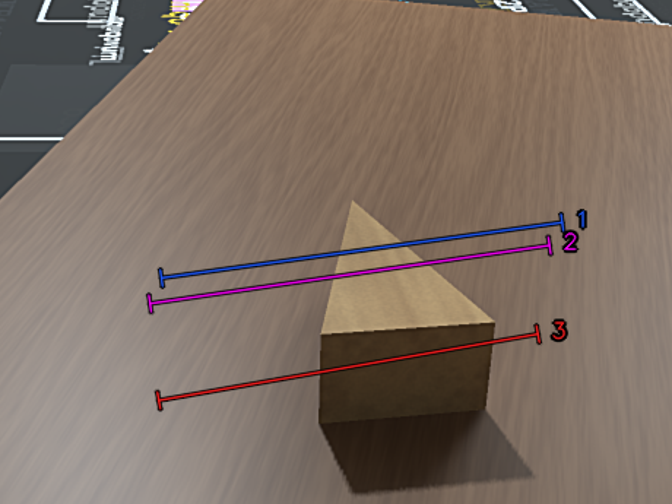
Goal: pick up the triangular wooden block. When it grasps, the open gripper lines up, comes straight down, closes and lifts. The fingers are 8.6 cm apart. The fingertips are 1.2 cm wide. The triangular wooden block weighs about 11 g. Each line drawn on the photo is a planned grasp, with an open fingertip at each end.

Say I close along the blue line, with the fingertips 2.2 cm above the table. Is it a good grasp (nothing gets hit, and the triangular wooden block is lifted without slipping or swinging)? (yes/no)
no
